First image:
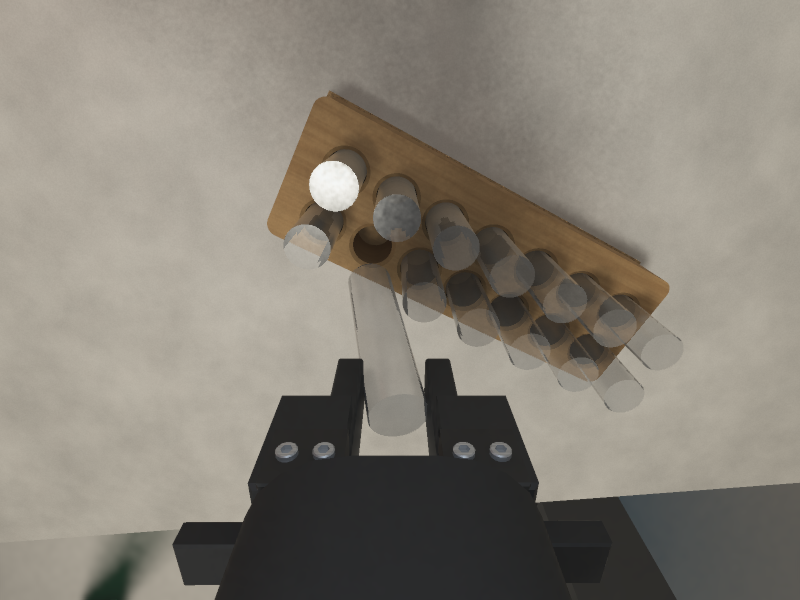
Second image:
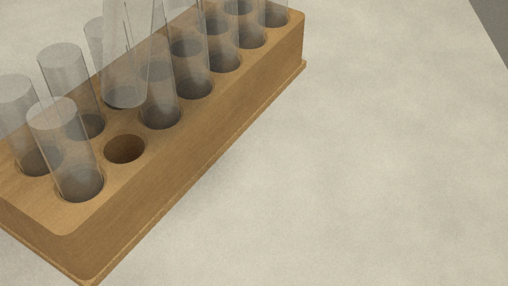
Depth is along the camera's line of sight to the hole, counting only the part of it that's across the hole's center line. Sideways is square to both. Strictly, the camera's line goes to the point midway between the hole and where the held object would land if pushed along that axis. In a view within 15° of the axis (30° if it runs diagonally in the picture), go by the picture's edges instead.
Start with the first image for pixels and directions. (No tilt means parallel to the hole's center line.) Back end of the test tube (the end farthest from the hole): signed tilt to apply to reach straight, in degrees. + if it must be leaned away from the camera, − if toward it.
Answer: -10°

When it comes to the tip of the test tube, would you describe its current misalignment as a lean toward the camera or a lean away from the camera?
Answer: Toward

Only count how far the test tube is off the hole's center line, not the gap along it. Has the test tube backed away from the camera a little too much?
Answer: Yes

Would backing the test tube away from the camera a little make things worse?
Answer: Yes

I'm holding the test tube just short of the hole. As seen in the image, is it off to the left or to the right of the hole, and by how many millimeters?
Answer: To the right, 1.1 mm

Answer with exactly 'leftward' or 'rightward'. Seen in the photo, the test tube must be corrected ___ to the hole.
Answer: leftward

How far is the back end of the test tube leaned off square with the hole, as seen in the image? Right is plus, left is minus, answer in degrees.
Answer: 11°

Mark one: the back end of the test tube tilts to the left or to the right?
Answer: right
